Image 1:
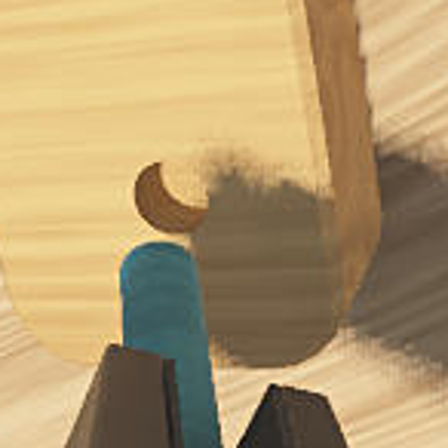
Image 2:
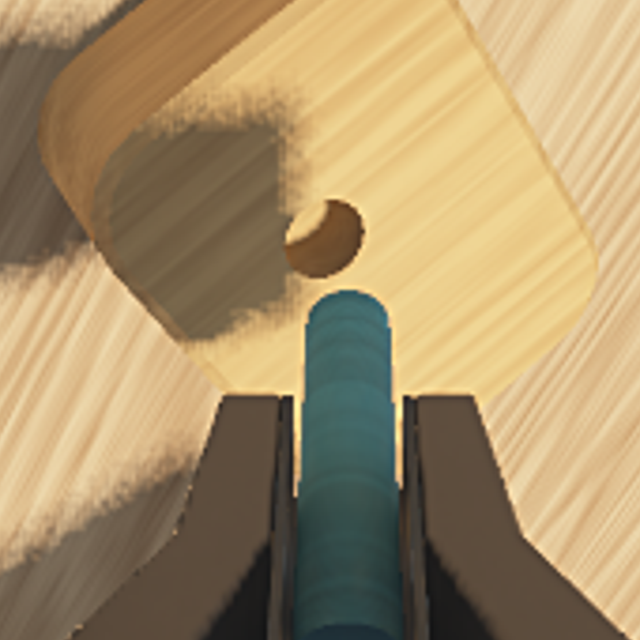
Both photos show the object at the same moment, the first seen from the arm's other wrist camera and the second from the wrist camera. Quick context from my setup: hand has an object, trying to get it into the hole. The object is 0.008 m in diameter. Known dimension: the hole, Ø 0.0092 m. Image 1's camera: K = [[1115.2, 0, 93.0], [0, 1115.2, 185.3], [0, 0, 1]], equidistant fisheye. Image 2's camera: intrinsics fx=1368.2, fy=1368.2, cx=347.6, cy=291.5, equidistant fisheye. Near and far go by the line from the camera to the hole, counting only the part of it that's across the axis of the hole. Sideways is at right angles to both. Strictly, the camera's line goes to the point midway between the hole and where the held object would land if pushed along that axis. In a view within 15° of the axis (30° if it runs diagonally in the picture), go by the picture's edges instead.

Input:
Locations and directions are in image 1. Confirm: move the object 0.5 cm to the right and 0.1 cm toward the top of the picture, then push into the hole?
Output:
No. That move goes the wrong way. Tilt the object's tail end 24° to the left and 7° toward the top of the picture, pivoting on its tip. Move the object 0.5 cm to the left and 0.1 cm toward the top of the picture. Then guide it straight in.
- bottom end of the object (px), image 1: [158, 273]
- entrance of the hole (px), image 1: [170, 198]
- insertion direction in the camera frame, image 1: [0.40, -0.35, 0.85]
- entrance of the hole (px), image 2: [325, 239]
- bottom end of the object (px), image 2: [348, 325]
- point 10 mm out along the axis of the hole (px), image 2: [365, 280]
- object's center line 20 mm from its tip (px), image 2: [348, 454]
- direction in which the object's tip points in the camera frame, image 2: [0.00, -0.51, 0.86]
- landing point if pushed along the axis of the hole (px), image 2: [281, 253]
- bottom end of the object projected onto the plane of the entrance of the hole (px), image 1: [209, 214]
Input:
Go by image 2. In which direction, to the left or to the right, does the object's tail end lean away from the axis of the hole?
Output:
left
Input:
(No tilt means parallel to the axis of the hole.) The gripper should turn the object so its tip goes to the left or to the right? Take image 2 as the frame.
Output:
So the tip goes to the left.
